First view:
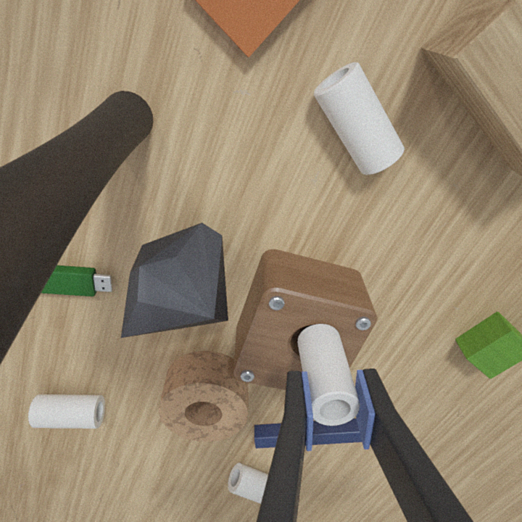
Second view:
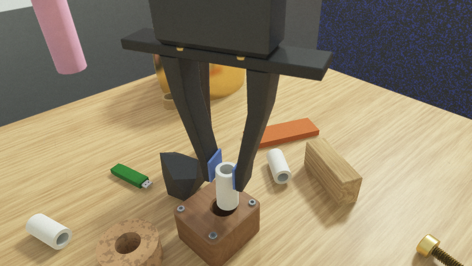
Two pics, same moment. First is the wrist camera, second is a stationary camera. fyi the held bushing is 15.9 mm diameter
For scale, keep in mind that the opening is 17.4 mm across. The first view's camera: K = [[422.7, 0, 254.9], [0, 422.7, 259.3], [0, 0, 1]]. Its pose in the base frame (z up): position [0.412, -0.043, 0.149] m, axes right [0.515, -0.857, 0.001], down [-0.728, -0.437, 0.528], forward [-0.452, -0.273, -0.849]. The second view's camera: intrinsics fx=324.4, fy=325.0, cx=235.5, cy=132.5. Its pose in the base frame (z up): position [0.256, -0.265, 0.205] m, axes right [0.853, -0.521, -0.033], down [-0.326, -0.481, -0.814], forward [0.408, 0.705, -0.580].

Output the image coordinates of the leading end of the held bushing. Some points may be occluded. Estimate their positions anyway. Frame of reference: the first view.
(318, 340)
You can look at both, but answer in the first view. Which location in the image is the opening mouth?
(313, 344)
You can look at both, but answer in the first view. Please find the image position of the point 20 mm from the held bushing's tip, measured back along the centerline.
(328, 381)
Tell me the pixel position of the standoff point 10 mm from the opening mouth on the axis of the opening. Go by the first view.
(316, 363)
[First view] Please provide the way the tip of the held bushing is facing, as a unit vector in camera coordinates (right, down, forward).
[-0.03, -0.53, 0.85]
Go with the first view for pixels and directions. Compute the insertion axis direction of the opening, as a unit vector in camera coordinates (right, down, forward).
[0.00, -0.53, 0.85]
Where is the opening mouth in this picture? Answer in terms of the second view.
(223, 205)
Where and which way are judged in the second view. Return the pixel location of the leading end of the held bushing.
(227, 201)
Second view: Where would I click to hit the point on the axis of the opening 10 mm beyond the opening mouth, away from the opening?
(222, 196)
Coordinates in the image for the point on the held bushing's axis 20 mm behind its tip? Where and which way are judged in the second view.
(227, 181)
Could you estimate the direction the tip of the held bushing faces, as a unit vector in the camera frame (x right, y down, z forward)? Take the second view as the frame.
[0.00, 0.81, 0.59]
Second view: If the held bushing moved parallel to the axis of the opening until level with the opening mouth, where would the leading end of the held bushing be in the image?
(227, 203)
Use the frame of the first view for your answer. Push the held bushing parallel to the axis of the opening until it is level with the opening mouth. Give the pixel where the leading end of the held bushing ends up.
(318, 337)
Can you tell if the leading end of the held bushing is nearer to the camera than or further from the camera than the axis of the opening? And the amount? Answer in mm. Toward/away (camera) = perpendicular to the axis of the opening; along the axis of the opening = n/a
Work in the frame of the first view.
nearer, 3.1 mm
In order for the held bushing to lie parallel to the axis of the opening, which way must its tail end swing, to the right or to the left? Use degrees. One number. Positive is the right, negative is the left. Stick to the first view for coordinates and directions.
-2
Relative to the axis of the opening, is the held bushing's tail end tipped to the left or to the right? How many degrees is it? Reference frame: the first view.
right, 2 deg
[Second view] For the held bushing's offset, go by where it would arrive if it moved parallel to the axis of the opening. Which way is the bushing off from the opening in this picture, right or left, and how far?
Right, 3.3 mm
